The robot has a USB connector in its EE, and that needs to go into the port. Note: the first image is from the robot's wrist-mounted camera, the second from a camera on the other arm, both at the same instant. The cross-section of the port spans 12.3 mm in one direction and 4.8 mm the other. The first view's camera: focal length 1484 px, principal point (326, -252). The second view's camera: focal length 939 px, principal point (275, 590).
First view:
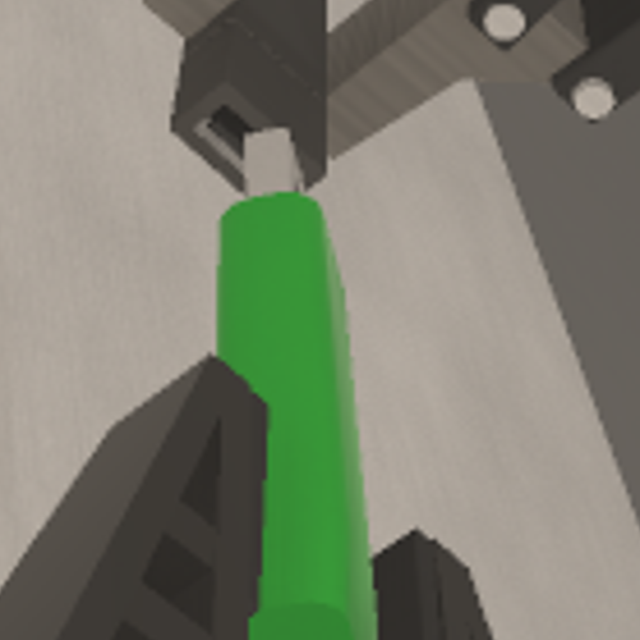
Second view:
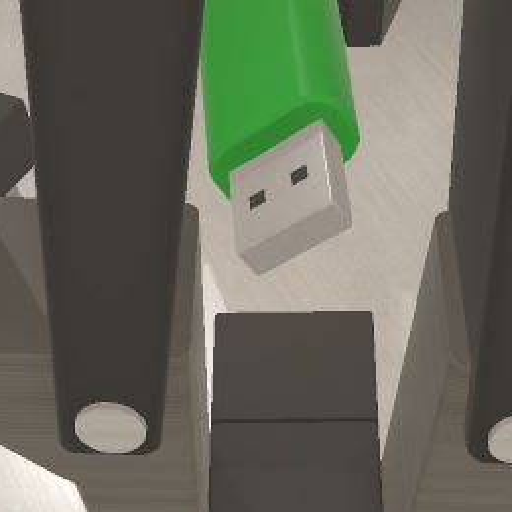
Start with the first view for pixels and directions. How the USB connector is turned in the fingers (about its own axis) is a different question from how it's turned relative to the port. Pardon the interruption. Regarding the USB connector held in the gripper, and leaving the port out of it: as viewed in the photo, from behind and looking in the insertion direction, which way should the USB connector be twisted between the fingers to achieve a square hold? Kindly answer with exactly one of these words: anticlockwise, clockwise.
anticlockwise
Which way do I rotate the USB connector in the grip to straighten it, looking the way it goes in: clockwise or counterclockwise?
counterclockwise
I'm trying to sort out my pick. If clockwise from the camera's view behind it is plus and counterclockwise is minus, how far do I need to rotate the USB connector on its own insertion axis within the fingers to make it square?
-31°
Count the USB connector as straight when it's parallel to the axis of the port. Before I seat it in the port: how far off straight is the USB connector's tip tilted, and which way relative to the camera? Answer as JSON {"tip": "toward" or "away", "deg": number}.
{"tip": "toward", "deg": 3}
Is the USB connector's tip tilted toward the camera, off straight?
Yes.
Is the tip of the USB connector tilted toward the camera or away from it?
toward
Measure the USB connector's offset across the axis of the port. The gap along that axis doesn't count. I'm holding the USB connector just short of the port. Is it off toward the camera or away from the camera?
It's off toward the camera.
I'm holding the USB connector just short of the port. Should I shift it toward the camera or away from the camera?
I should shift it away from the camera.
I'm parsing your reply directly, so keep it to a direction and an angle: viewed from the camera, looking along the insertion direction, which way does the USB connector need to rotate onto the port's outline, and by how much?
counterclockwise 31°
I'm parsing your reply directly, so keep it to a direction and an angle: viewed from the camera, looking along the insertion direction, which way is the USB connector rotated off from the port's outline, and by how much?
clockwise 31°
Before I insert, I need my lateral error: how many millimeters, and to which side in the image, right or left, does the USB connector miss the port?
3.3 mm, right
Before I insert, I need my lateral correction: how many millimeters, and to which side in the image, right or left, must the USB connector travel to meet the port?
3.3 mm, left
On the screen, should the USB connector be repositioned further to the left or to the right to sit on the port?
It should be repositioned further to the left.
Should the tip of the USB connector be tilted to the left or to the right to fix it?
The tip should be tilted to the right.
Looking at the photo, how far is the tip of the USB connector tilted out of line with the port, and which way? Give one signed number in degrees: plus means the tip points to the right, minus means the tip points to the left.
-4°
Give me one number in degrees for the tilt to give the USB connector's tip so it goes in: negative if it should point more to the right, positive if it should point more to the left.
-4°
